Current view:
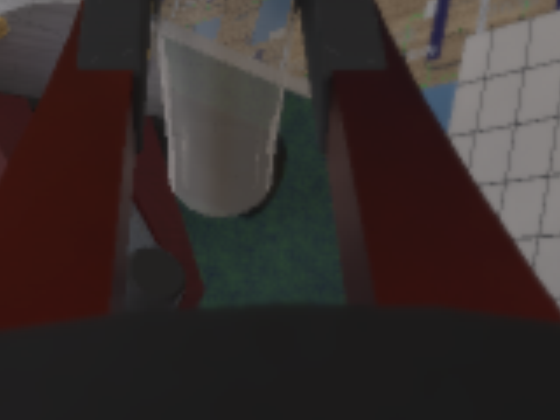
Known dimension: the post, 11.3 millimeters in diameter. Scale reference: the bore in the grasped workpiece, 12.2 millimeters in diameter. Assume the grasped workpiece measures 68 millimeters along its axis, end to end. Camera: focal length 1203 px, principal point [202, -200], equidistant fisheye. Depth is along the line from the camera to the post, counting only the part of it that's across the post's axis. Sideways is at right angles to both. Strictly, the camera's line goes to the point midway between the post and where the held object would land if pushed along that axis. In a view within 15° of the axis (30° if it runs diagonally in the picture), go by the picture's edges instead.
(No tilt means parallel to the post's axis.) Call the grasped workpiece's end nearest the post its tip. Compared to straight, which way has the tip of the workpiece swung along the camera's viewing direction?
Away from the camera

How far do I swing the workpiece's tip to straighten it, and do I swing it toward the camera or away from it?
11.5°, toward the camera

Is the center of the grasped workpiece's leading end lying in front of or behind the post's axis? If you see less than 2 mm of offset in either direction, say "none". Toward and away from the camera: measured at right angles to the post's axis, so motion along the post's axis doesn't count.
Behind

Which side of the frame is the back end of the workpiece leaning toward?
Left

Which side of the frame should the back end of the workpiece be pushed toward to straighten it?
Right

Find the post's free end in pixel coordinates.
[157, 272]

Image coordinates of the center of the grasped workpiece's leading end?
[220, 174]

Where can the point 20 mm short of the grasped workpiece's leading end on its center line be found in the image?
[222, 98]

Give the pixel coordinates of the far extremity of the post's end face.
[169, 254]

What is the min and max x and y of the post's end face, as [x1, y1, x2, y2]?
[130, 248, 183, 296]

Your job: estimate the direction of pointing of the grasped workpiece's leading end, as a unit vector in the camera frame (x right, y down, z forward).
[-0.01, 0.79, 0.61]

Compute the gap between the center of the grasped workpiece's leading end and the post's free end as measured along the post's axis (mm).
23.9

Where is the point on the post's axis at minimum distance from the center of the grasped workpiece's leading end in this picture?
[208, 198]

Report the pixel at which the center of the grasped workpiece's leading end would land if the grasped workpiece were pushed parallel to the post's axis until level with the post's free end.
[168, 249]
